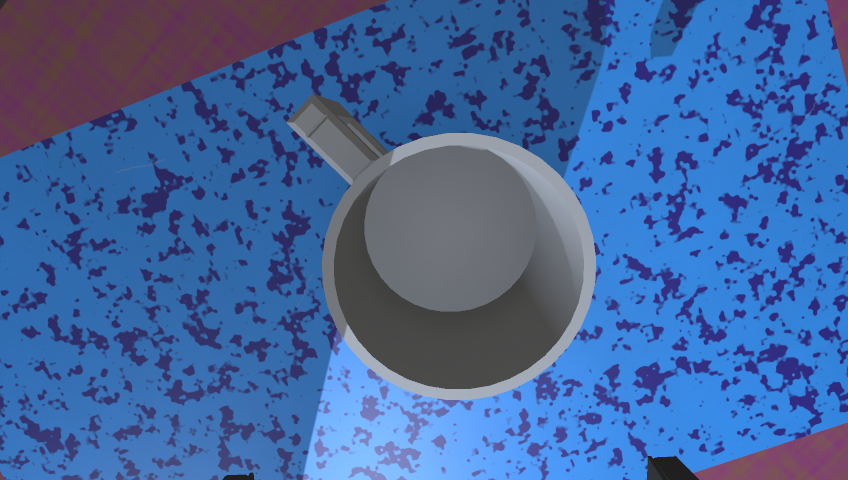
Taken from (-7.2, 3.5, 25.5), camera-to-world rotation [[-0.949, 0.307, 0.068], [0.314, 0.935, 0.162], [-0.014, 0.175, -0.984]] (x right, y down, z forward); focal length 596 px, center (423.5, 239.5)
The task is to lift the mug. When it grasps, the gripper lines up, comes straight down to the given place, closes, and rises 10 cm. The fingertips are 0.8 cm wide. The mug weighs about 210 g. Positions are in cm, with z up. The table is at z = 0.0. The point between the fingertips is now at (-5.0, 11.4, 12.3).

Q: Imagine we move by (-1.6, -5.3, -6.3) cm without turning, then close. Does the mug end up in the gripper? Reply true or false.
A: true
